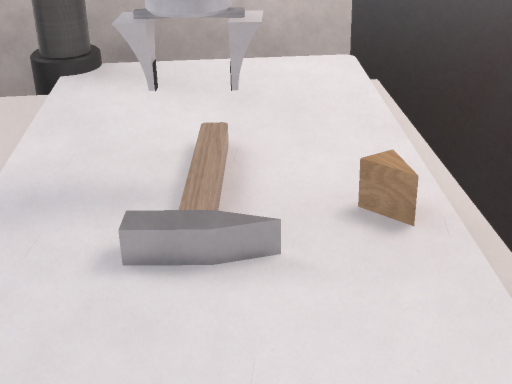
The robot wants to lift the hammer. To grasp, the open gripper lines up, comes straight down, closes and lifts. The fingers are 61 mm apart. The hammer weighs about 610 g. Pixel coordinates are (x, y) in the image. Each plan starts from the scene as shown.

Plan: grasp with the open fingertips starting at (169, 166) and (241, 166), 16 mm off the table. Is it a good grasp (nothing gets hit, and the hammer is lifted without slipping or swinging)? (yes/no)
no

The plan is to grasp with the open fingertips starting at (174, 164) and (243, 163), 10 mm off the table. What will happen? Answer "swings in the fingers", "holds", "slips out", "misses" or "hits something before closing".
swings in the fingers

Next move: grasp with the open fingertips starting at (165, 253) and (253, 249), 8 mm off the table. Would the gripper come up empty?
Yes
